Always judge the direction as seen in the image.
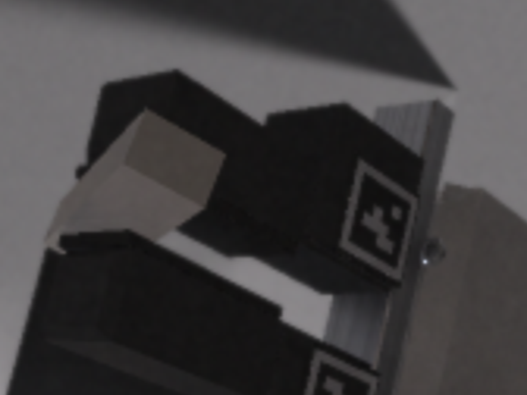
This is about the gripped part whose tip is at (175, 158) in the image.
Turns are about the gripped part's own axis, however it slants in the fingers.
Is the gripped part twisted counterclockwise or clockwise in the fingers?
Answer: clockwise
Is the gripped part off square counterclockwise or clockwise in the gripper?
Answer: clockwise
